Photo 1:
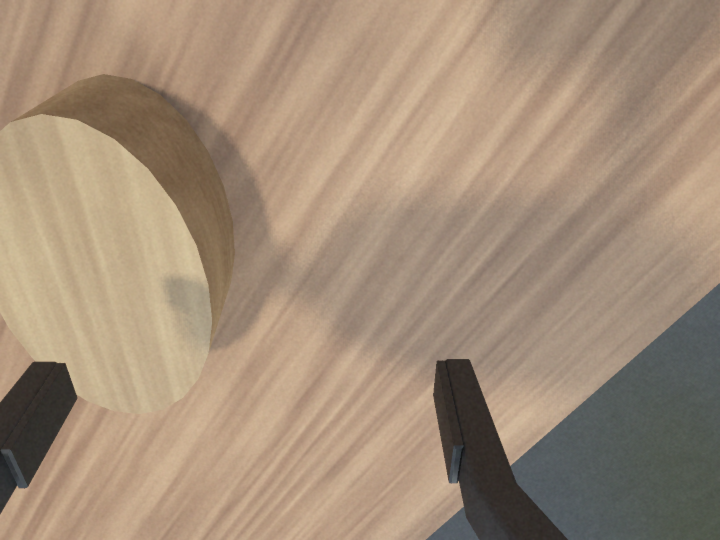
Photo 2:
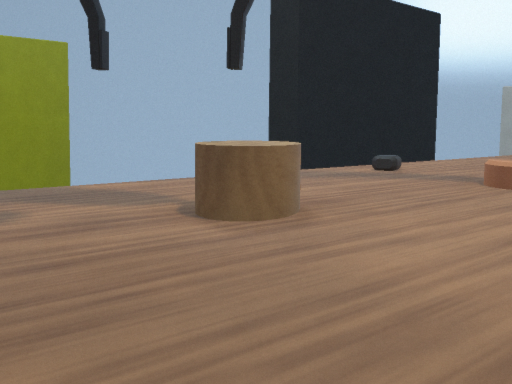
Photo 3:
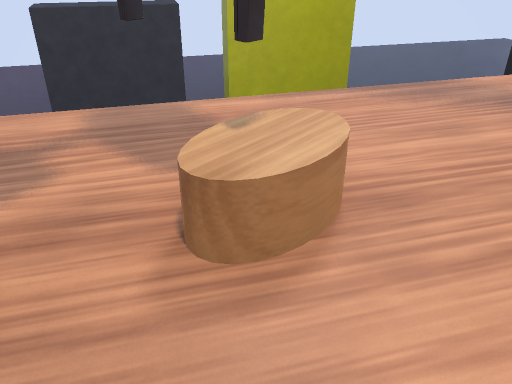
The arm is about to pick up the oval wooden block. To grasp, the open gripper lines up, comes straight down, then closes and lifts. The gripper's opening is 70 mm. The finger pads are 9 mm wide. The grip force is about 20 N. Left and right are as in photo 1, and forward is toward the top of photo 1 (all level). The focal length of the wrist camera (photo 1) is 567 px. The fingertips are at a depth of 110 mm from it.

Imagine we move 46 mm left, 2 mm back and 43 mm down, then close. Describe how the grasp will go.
It's held firmly, and lifts cleanly.
